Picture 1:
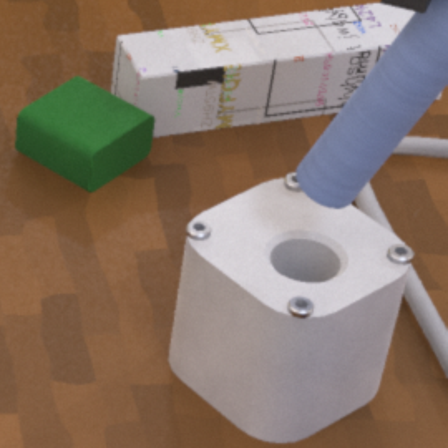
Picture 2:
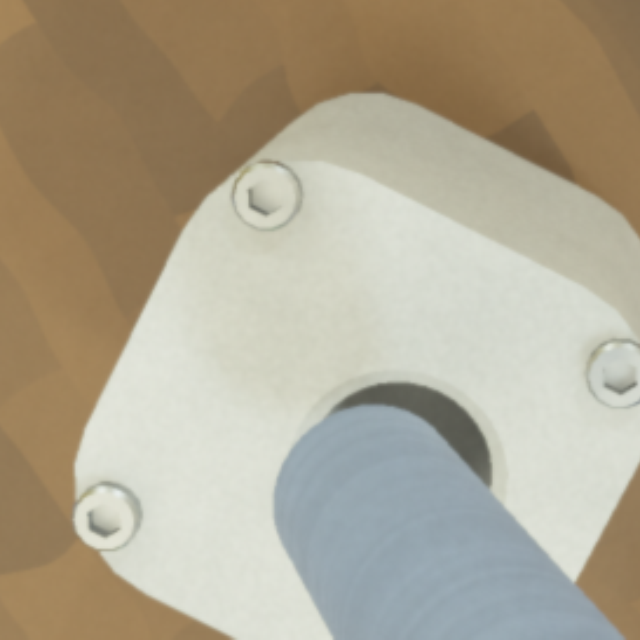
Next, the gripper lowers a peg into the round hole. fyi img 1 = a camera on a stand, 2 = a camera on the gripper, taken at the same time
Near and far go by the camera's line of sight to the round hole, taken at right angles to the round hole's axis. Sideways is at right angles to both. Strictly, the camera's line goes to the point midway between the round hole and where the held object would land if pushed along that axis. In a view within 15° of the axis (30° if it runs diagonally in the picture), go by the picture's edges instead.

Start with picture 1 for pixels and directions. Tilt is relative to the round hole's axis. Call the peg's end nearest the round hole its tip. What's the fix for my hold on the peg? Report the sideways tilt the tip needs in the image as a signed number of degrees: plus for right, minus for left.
21°

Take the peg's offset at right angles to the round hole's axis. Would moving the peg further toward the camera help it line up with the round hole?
Yes

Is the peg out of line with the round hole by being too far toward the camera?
No

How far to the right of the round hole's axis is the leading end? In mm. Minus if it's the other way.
+0.6

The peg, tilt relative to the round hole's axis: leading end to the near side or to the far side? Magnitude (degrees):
far side, 3 deg

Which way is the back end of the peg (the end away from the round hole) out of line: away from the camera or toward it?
Toward it
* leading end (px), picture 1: [323, 186]
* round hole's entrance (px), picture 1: [306, 256]
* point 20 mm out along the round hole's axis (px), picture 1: [319, 193]
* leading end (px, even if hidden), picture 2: [364, 494]
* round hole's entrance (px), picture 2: [397, 477]
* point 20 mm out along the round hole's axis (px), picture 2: [367, 558]
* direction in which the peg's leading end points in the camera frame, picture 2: [-0.32, -0.11, 0.94]
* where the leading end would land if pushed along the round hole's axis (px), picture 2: [392, 425]
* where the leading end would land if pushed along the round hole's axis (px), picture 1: [311, 244]
